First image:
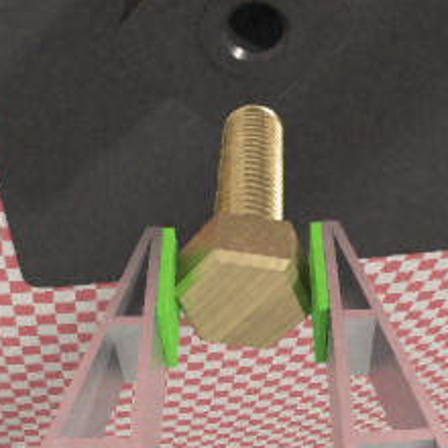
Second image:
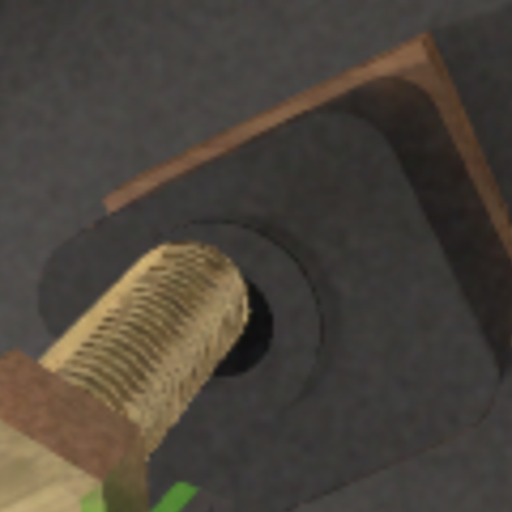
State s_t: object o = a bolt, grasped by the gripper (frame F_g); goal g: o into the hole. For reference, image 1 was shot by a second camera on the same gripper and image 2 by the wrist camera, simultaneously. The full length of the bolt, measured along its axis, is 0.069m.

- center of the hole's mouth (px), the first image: (255, 31)
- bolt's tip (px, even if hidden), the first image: (253, 129)
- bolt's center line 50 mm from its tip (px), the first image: (246, 245)
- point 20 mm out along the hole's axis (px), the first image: (253, 67)
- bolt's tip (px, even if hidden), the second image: (191, 296)
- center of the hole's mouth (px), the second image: (216, 326)
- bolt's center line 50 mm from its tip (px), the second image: (50, 461)
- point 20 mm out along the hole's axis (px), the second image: (180, 363)
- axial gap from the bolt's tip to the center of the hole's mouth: 30.6 mm
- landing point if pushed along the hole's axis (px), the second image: (246, 247)
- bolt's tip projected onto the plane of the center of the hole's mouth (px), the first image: (255, 69)
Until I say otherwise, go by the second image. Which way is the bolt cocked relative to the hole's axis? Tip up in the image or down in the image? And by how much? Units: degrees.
up, 6°
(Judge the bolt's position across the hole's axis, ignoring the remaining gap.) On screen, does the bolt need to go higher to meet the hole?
No
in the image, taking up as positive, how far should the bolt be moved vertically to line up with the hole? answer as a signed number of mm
-11.9 mm
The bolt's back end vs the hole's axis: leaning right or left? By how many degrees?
left, 2°
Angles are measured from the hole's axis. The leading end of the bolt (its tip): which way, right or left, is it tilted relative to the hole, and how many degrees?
Right, 2°
